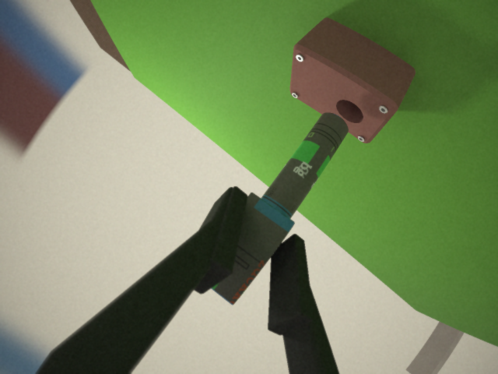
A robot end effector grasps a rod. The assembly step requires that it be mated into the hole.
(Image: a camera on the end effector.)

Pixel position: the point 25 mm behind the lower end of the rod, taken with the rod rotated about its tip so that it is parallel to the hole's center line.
[307, 161]

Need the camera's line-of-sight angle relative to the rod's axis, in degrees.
58

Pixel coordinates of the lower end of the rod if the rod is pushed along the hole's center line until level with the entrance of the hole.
[345, 108]

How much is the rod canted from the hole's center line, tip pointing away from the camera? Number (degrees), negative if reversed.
0

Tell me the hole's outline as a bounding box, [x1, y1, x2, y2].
[336, 99, 363, 123]

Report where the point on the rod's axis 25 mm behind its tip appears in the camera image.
[308, 161]

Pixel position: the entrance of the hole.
[349, 111]

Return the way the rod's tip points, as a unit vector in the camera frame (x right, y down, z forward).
[0.60, -0.79, 0.17]

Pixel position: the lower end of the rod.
[335, 122]

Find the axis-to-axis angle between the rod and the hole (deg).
2
